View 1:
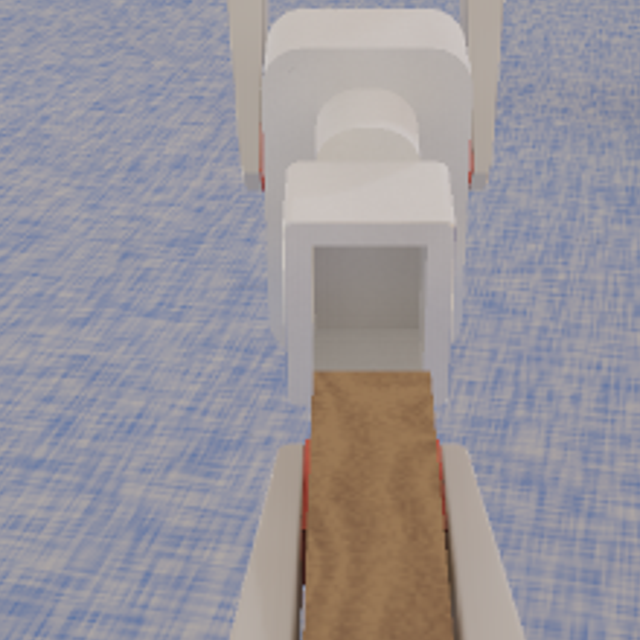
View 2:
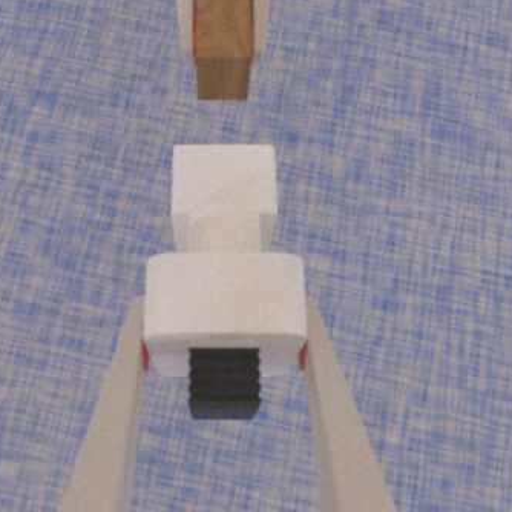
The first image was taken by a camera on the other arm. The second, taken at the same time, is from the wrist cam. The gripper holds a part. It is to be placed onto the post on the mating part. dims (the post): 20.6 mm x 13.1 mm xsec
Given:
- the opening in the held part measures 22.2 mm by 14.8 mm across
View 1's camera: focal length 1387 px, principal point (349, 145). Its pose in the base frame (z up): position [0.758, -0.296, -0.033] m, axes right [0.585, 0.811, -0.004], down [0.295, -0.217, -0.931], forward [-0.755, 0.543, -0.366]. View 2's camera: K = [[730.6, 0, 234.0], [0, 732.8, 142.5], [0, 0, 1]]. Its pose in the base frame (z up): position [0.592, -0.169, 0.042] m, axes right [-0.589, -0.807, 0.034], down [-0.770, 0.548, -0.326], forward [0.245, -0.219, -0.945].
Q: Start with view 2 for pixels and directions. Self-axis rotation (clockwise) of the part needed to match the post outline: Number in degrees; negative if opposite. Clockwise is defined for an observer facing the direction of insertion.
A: 0

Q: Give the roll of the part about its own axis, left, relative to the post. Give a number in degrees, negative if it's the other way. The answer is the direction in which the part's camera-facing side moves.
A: 0

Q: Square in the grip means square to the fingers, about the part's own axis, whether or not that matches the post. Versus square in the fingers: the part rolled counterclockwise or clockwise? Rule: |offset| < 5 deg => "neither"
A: neither

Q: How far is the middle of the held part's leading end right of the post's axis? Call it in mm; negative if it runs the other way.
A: 0.0

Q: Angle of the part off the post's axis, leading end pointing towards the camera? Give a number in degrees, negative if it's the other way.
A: 0

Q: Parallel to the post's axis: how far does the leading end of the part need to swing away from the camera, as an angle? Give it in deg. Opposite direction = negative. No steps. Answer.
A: 0

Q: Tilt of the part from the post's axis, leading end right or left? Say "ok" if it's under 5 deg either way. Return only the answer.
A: ok

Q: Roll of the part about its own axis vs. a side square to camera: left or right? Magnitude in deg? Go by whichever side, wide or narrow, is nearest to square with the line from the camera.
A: right, 1 deg
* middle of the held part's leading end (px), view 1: (368, 318)
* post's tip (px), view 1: (371, 442)
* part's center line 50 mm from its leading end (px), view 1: (364, 139)
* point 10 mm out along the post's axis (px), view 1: (369, 388)
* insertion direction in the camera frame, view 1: [0.00, 0.47, -0.88]
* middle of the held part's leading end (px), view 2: (223, 171)
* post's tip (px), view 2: (223, 79)
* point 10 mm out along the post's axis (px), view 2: (223, 115)
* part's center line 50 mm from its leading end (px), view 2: (223, 398)
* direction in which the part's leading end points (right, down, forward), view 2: [-0.01, -0.90, 0.43]
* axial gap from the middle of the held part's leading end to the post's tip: 24.5 mm
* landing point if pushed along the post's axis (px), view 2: (223, 79)
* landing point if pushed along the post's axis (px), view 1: (371, 442)
